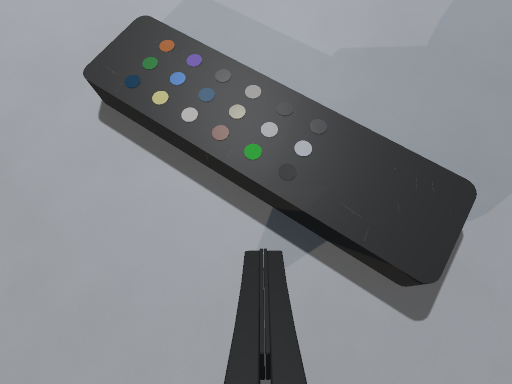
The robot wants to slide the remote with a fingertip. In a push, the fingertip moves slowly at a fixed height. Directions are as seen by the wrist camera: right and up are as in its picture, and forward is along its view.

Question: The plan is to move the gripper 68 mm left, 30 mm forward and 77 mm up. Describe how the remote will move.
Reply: It slides, and turns clockwise by about 10° (seen from above).
